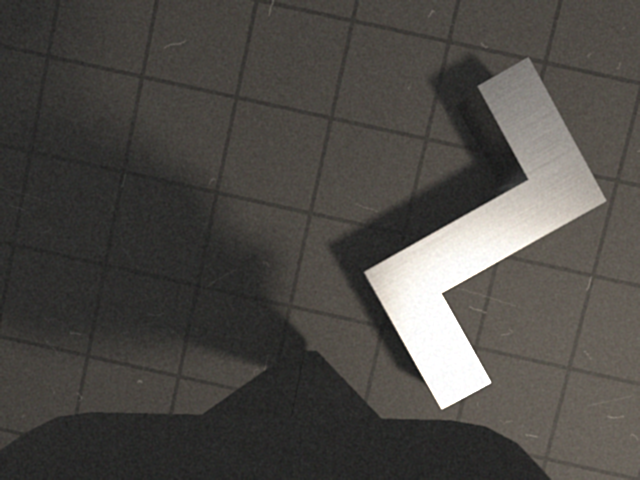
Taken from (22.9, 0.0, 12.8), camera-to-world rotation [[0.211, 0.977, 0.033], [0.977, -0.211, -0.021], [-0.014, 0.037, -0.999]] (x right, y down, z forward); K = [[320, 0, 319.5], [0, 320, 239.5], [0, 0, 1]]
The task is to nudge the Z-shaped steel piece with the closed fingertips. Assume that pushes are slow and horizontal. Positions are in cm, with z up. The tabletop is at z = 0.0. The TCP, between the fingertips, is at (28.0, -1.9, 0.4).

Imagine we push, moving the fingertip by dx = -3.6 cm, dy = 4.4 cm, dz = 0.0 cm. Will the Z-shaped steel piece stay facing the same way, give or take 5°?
No.

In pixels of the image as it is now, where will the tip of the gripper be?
(396, 254)
